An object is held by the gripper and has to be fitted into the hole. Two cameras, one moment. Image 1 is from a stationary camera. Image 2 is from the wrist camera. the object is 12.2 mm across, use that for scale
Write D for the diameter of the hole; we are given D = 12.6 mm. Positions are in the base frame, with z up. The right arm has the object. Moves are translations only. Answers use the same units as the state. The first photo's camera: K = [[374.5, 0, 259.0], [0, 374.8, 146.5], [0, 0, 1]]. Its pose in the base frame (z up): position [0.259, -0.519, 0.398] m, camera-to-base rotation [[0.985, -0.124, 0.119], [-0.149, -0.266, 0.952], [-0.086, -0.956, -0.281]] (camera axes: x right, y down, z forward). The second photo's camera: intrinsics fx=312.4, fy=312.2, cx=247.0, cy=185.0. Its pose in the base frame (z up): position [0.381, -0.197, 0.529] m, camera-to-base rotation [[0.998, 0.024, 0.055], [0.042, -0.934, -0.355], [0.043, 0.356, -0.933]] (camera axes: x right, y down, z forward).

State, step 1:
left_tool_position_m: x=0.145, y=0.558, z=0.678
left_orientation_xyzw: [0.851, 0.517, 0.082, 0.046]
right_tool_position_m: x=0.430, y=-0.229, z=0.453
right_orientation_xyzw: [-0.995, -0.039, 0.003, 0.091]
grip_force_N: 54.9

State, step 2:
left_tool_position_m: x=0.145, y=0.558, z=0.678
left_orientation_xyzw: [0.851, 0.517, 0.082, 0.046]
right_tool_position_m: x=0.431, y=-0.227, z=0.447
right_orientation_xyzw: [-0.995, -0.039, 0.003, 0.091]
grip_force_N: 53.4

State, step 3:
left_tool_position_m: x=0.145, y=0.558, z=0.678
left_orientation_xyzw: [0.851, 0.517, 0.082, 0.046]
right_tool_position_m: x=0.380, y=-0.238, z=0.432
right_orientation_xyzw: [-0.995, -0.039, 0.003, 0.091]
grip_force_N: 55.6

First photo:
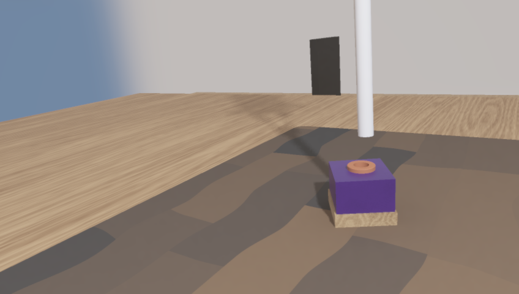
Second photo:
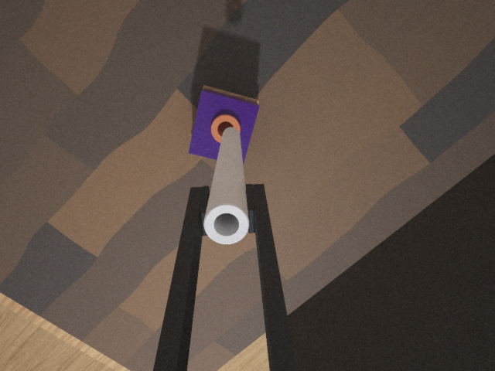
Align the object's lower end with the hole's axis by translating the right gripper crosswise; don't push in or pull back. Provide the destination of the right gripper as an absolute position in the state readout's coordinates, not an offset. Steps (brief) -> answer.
Now at x=0.380, y=-0.238, z=0.432
Move by x=-0.004, y=0.000, z=0.000
x: 0.380 - 0.004 = 0.376
y: -0.238 + 0.000 = -0.238
z: 0.432 + 0.000 = 0.432
Final answer: x=0.376, y=-0.238, z=0.432
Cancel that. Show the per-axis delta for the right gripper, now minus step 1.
x=-0.050, y=-0.009, z=-0.021
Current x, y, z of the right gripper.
x=0.380, y=-0.238, z=0.432
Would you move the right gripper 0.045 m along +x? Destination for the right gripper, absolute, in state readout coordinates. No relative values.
x=0.425, y=-0.238, z=0.432
